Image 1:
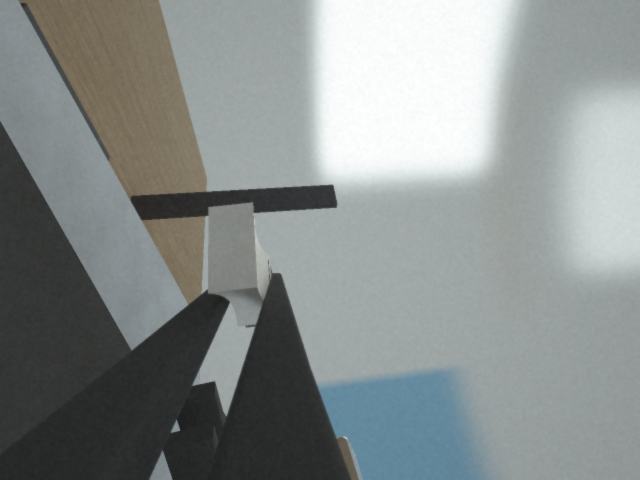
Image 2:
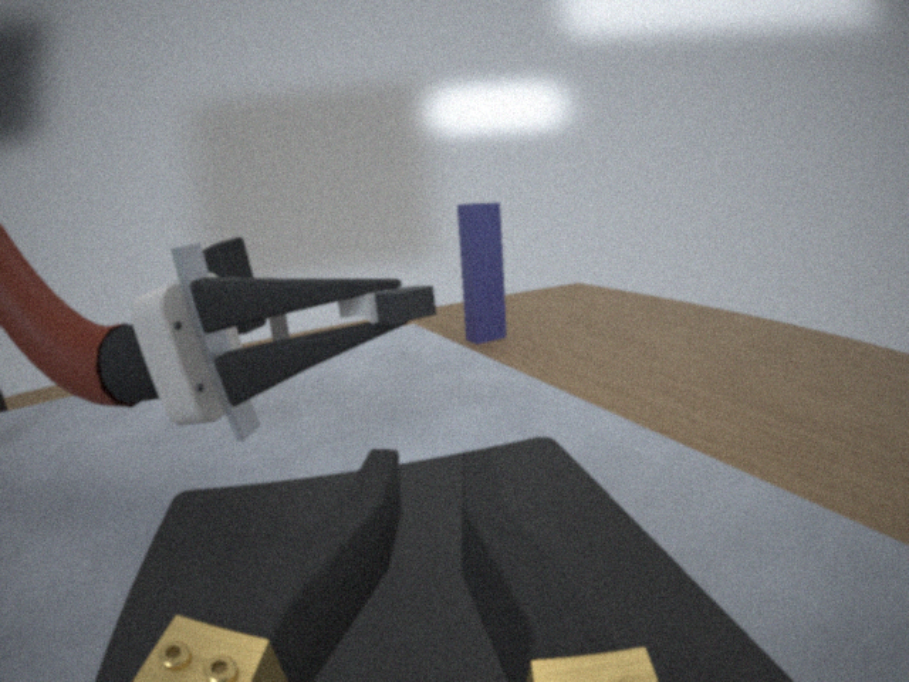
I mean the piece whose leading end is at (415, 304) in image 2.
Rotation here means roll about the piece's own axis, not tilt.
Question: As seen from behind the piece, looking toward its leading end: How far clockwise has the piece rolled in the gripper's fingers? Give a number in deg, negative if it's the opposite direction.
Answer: -7
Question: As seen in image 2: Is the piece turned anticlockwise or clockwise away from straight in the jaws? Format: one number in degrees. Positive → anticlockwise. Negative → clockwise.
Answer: -7
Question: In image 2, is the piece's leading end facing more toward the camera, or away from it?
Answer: toward
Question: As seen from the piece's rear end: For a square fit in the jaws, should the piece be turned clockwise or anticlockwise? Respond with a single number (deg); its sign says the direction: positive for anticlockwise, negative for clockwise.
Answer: -7
